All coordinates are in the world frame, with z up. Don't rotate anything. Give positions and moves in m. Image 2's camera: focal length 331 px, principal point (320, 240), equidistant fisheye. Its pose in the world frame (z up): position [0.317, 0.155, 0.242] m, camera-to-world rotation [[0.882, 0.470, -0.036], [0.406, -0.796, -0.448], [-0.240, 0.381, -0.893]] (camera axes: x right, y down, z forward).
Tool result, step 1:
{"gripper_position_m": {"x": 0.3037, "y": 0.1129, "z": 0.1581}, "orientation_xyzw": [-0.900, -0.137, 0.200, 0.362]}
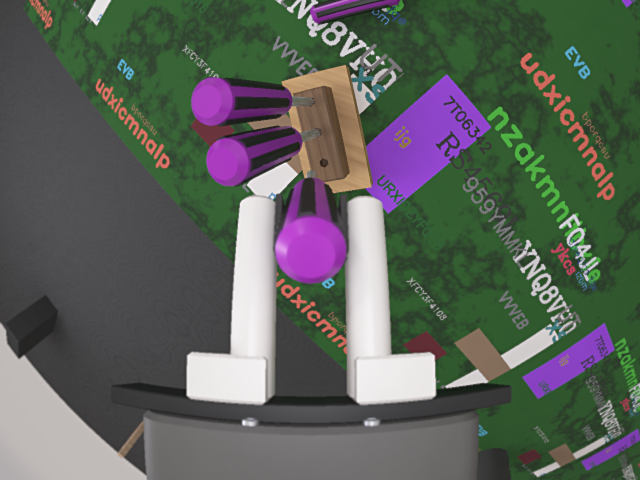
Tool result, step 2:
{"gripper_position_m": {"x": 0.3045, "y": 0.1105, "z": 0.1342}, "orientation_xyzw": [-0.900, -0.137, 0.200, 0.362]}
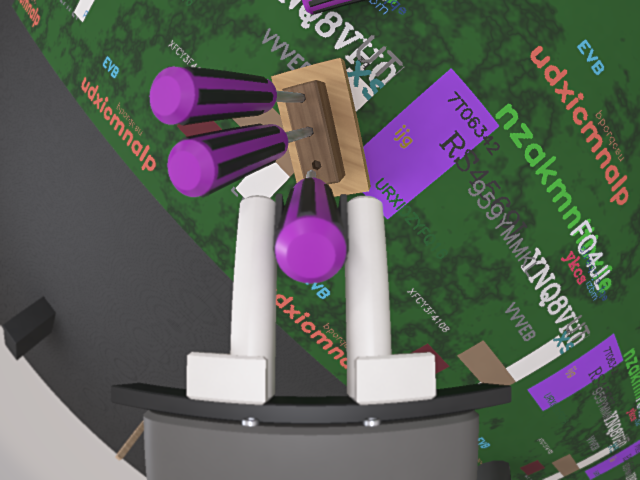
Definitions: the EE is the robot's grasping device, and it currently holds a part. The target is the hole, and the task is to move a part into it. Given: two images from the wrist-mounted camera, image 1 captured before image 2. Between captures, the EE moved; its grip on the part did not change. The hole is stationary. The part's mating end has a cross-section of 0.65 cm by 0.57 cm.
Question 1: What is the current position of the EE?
{"x": 0.3045, "y": 0.1105, "z": 0.1342}
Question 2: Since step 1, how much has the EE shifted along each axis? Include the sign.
{"x": 0.0008, "y": -0.0024, "z": -0.0239}
